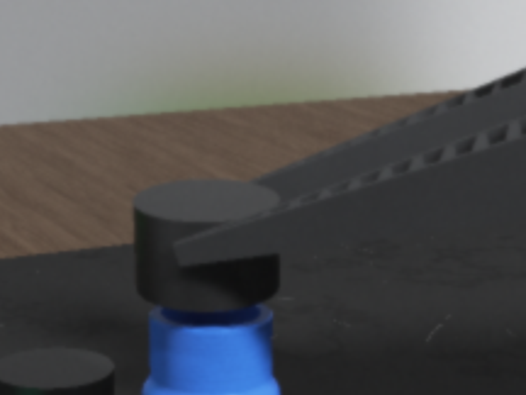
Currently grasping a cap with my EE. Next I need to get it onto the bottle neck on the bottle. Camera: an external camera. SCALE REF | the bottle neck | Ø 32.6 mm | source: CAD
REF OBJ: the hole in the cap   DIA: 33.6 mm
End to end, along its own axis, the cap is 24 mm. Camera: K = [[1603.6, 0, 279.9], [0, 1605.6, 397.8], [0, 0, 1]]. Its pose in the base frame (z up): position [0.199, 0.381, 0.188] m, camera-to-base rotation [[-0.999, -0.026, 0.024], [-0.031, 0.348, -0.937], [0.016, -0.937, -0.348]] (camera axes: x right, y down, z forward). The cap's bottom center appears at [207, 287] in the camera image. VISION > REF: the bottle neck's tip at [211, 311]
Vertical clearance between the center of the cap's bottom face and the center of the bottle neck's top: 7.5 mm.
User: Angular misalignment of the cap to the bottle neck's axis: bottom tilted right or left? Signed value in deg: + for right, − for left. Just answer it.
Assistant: +1
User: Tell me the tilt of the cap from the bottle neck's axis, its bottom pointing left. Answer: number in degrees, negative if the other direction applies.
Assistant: -1
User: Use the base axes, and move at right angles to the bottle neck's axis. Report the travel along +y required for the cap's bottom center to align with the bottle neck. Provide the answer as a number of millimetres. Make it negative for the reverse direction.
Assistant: -2.2
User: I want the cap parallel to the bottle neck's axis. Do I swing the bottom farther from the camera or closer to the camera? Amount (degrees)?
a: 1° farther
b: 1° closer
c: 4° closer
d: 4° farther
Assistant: c
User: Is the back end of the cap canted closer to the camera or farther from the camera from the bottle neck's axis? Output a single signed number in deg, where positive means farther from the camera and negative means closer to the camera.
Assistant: -4
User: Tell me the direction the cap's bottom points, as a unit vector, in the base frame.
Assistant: [-0.01, -0.06, -1.00]
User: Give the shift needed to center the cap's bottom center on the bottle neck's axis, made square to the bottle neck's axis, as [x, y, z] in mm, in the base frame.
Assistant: [-0.7, -2.2, 0.0]
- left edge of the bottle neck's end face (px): [152, 311]
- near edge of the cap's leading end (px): [207, 312]
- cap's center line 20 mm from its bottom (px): [206, 213]
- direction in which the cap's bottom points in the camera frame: [0.00, 0.91, 0.41]
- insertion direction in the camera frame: [-0.02, 0.94, 0.35]
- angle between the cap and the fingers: 71°
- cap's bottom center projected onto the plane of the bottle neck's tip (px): [207, 314]
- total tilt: 4°
